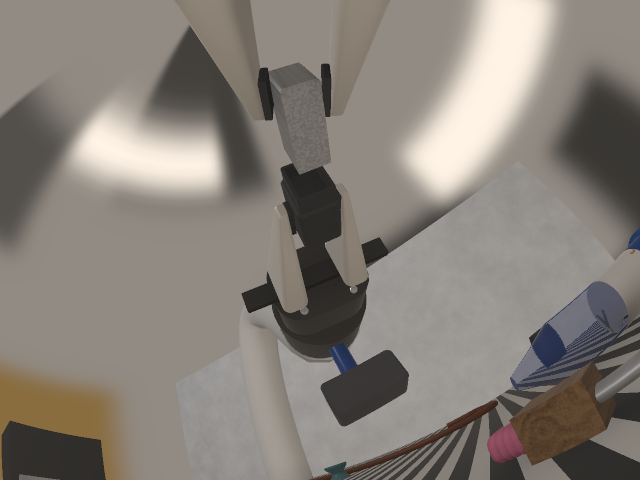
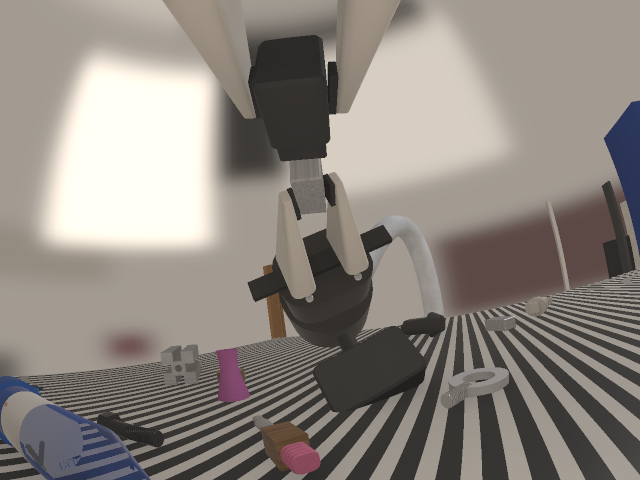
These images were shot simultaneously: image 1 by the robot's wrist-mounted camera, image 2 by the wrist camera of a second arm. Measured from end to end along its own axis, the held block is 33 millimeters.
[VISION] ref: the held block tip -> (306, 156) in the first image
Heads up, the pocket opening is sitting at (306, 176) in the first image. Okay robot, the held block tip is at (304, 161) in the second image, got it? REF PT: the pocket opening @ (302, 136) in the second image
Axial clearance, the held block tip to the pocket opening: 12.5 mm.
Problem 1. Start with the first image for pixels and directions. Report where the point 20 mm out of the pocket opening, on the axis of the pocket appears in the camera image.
(300, 138)

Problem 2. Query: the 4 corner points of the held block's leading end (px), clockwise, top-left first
(286, 150), (312, 140), (328, 163), (300, 174)

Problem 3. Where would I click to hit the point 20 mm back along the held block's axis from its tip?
(297, 110)

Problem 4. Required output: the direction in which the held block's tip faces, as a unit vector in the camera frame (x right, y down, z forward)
[0.12, 0.55, 0.82]

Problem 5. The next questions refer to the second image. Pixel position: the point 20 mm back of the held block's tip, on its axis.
(310, 185)

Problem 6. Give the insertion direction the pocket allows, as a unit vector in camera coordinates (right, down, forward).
[-0.07, -0.36, -0.93]

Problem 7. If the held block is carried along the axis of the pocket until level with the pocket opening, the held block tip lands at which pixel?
(300, 140)

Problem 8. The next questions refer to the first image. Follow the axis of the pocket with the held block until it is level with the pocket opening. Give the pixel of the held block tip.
(310, 179)

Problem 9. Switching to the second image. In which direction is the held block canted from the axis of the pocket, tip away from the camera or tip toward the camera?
Toward

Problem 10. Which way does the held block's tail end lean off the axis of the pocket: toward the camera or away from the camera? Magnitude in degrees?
3.4° away

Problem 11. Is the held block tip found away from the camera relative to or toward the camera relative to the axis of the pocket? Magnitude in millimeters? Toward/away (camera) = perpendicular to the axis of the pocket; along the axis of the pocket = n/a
2 mm toward

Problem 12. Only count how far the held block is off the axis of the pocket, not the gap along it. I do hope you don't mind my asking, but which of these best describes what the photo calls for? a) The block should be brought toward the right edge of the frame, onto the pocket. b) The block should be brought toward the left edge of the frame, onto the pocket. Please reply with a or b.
a

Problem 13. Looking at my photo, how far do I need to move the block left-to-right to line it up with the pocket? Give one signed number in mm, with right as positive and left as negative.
+1 mm

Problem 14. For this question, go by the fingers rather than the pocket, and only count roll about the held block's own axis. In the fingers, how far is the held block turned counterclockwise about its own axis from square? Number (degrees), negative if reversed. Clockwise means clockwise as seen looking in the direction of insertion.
20.6

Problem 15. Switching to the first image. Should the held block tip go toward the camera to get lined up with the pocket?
No

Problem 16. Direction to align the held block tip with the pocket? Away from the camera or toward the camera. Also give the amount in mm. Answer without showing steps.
2 mm away

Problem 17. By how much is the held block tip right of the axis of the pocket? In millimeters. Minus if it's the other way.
1
